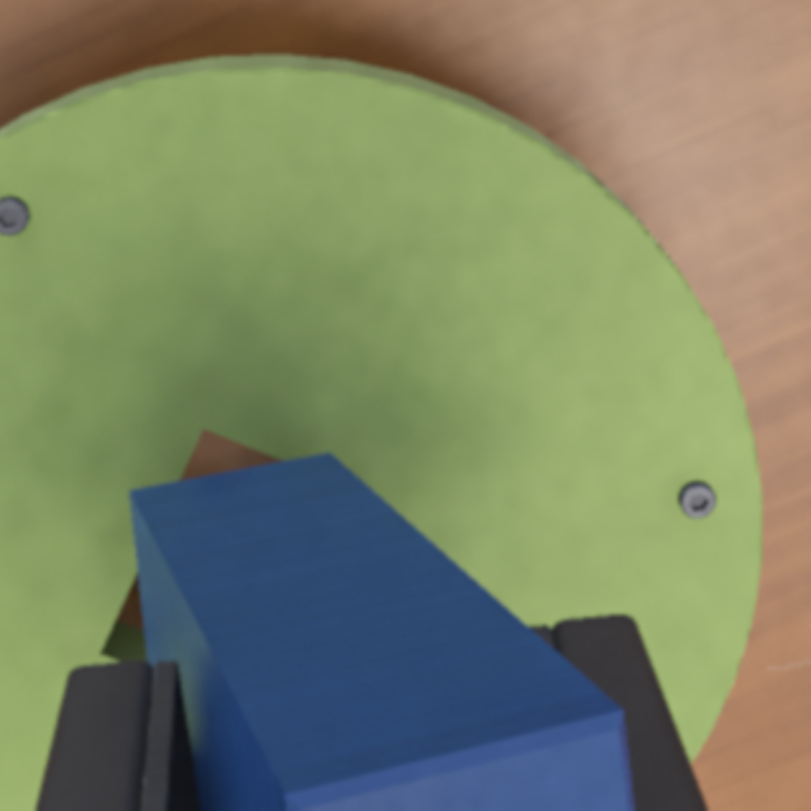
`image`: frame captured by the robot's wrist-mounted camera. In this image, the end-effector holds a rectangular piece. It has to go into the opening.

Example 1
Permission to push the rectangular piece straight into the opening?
No. Tilt the rectangular piece's rear end 13 deg left and 13 deg away from the camera, pivoting on its leading end. Twist it 29 deg clockwise, as seen from its rear end. Shift the rectangular piece 0.6 mm left and 1.4 mm away from the camera. Then slide it straight in.
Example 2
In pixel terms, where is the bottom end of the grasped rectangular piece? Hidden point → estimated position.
[245, 605]
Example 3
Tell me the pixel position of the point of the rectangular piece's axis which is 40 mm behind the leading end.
[343, 761]
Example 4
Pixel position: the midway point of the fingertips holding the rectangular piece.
[361, 739]
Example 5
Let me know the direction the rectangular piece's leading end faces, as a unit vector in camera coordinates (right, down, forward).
[-0.28, 0.03, 0.96]
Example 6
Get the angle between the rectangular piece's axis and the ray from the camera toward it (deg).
21 deg
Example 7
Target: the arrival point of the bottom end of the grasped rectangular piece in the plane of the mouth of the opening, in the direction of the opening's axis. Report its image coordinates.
[247, 566]
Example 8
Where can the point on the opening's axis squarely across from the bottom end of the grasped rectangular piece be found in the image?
[239, 617]
